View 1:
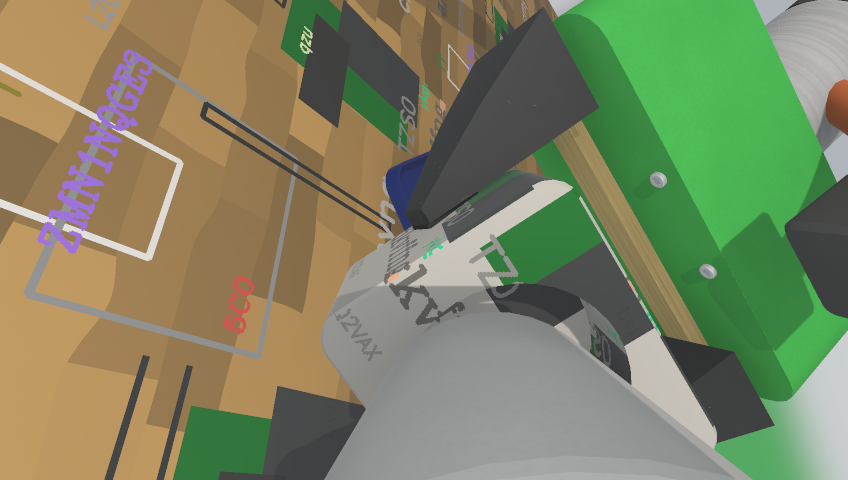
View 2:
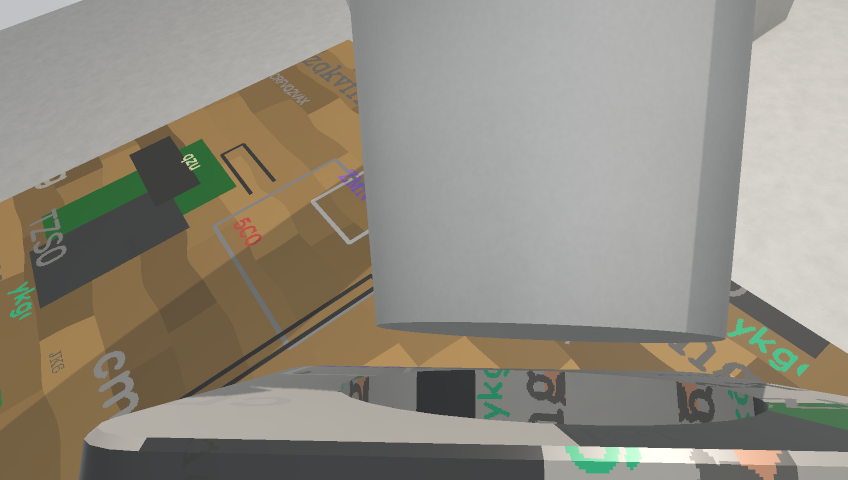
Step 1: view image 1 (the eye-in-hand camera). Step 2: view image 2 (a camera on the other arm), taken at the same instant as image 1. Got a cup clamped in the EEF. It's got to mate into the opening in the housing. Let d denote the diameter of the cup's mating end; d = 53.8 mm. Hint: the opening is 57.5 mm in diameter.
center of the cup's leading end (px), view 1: (491, 420)
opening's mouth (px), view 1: (517, 394)
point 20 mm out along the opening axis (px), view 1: (538, 443)
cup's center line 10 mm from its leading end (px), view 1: (496, 447)
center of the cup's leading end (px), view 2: (537, 334)
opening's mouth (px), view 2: (534, 386)
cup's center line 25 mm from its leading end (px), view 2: (536, 192)
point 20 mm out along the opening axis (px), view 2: (530, 254)
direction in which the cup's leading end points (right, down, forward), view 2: [-0.05, 0.97, -0.23]
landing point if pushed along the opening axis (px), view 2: (538, 381)
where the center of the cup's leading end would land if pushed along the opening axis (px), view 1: (486, 403)

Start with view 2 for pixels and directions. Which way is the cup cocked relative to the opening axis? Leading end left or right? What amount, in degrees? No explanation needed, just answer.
1° left

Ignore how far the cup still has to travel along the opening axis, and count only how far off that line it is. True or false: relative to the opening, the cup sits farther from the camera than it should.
True

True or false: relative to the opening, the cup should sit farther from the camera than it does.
False

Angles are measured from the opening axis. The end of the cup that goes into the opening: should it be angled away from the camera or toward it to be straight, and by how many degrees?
Away from the camera, 3°

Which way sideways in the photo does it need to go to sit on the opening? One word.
left
